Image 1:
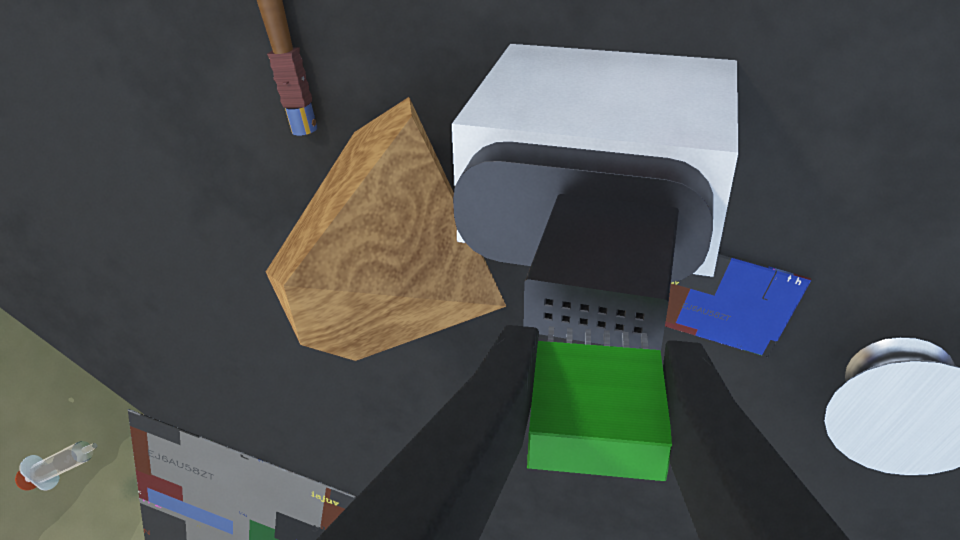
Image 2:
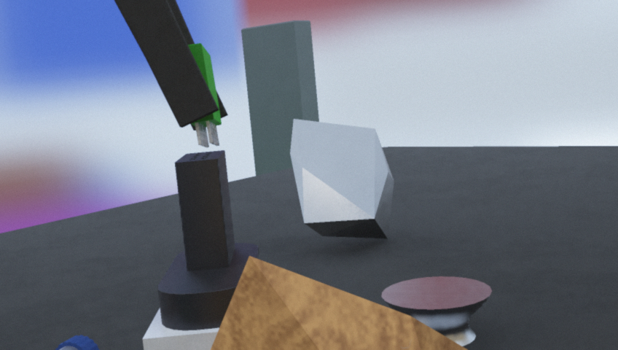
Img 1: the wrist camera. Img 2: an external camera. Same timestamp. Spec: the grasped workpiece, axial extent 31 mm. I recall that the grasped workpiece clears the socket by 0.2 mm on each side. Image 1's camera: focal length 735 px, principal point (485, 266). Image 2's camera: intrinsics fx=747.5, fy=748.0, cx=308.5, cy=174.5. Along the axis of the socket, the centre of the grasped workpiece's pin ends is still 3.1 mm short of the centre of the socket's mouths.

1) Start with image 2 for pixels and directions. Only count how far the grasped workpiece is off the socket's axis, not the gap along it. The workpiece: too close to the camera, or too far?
Too far

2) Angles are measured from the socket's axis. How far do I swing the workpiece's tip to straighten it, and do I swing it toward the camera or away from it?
9°, away from the camera

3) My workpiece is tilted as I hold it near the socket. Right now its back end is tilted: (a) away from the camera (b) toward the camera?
a

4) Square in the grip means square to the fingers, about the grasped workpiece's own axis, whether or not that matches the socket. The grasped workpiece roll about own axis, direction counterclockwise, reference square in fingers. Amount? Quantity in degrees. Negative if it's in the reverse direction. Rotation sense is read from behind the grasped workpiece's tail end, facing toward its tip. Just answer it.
0

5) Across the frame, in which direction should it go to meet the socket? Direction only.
left

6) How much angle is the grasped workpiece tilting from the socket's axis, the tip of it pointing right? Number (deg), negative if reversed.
+3
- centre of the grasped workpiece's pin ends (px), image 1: (596, 339)
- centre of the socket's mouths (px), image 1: (592, 316)
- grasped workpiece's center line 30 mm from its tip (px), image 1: (597, 453)
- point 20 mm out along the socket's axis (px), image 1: (575, 387)
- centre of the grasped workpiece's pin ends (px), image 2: (209, 145)
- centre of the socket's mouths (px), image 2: (201, 156)
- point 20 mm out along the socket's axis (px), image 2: (194, 94)
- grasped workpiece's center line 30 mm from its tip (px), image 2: (194, 54)
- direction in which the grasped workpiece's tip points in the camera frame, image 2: [0.16, 0.99, -0.01]
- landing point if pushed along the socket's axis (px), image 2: (210, 154)
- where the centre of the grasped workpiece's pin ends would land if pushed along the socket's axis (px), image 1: (598, 329)

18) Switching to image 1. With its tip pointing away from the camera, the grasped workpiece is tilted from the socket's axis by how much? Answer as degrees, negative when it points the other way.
+5

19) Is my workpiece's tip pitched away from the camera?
Yes.
